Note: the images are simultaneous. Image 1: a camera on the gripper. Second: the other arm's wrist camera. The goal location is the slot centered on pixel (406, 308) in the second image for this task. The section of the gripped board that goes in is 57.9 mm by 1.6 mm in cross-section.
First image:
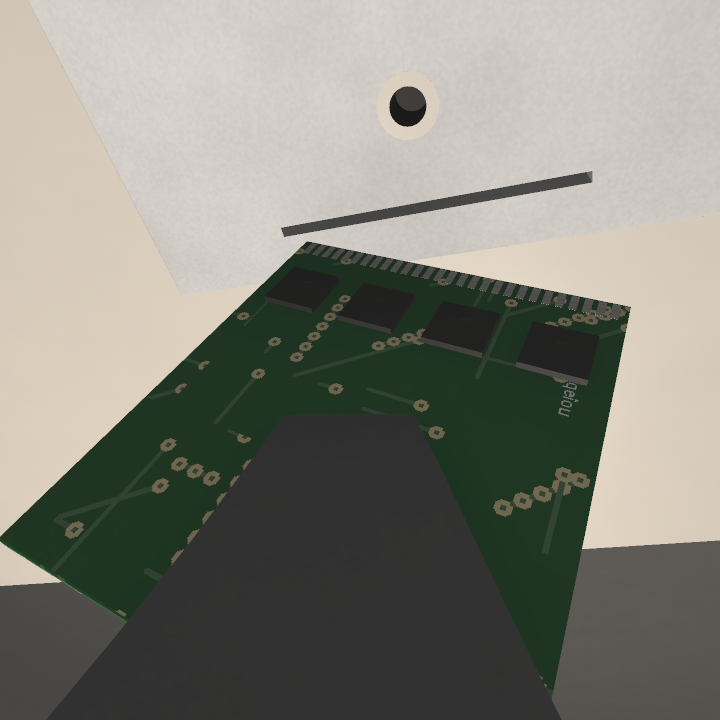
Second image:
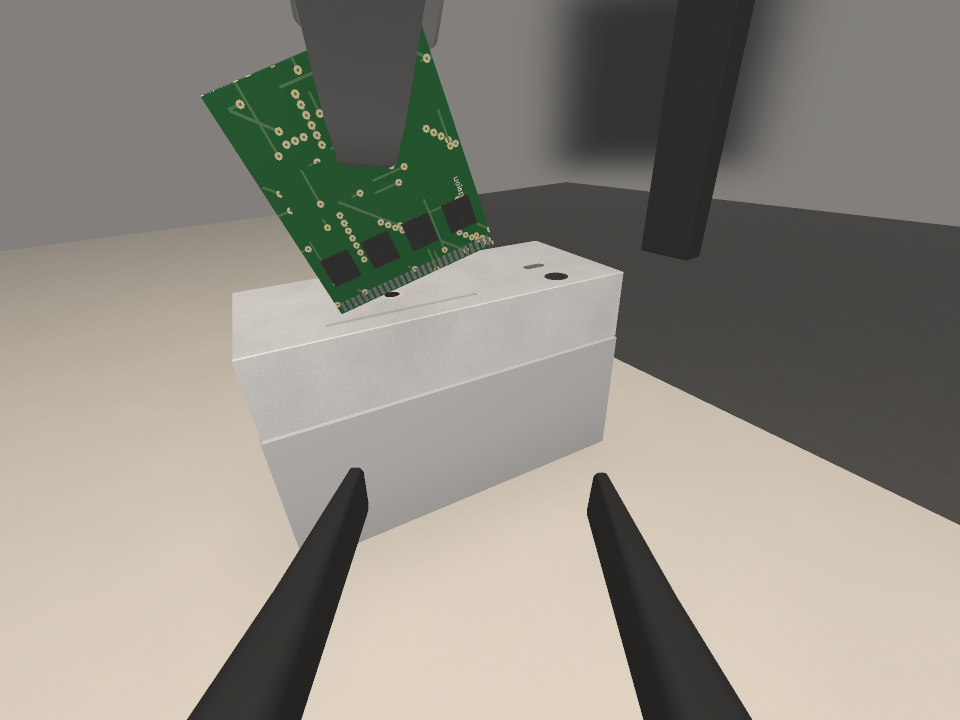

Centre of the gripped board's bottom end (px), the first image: [449, 273]
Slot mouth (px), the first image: [425, 206]
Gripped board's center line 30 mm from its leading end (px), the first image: [375, 389]
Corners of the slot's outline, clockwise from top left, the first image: [282, 227], [589, 171], [589, 183], [286, 236]
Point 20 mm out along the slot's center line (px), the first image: [419, 256]
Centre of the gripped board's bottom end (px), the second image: [418, 278]
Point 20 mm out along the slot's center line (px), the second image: [399, 255]
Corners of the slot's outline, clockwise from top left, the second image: [326, 324], [473, 293], [475, 294], [327, 326]
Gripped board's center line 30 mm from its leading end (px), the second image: [378, 194]
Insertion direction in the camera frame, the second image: [0.04, 0.87, 0.49]
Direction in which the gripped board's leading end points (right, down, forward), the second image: [0.32, 0.73, 0.61]
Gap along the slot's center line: 13 mm
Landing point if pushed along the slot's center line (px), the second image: [422, 313]
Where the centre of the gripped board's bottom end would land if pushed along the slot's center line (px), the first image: [449, 239]
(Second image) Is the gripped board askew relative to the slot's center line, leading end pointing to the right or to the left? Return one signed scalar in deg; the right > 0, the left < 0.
18
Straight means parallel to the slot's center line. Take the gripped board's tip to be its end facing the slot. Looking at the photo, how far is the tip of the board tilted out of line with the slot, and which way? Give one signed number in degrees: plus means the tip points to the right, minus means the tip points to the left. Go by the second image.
18°
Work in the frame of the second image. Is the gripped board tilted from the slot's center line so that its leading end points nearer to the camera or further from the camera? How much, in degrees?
Further, 7°
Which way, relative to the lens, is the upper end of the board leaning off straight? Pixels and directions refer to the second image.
Toward the lens
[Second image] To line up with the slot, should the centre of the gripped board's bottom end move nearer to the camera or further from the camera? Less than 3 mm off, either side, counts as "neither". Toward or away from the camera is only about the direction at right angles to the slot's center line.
Further
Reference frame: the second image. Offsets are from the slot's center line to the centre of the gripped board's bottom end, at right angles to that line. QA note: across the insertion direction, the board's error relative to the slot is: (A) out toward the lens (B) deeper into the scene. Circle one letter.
A
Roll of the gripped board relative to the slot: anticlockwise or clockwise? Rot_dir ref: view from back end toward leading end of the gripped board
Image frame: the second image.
Clockwise
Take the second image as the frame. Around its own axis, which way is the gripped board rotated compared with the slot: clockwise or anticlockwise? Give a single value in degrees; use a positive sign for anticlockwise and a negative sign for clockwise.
-11
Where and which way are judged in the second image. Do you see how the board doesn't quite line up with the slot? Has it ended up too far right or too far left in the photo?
It's ended up too far right.
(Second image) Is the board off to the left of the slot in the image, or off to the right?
It's off to the right.
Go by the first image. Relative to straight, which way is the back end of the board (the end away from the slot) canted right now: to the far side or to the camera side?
Far side
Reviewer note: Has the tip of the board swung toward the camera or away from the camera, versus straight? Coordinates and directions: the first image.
The tip has swung 6° toward the camera.
